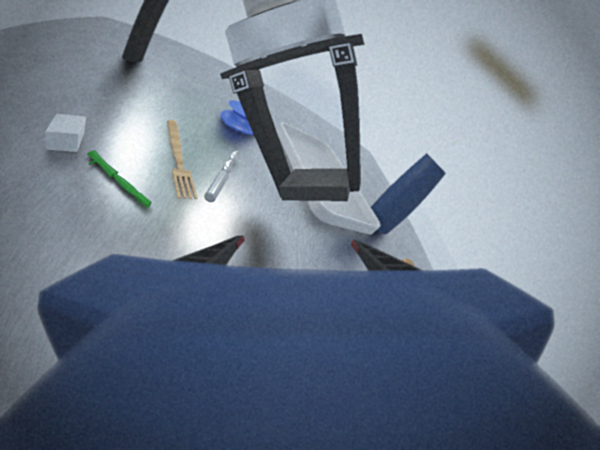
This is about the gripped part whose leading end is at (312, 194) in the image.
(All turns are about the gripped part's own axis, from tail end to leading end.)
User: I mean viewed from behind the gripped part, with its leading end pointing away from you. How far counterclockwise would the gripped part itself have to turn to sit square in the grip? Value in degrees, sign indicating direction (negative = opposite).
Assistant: -6
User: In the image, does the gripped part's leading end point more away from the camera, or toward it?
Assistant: Toward
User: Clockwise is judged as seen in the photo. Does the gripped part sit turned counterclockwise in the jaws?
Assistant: No
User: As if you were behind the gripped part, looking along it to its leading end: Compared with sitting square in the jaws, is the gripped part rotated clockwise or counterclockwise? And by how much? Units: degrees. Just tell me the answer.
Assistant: Counterclockwise, 6°
